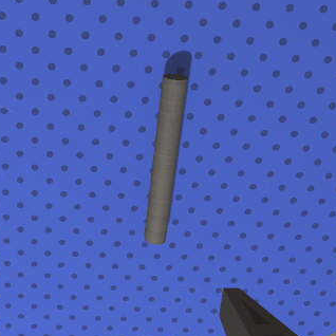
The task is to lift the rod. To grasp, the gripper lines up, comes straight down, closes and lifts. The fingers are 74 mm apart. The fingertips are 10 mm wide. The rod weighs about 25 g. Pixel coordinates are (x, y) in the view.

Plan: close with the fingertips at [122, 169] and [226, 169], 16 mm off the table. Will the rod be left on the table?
Yes.
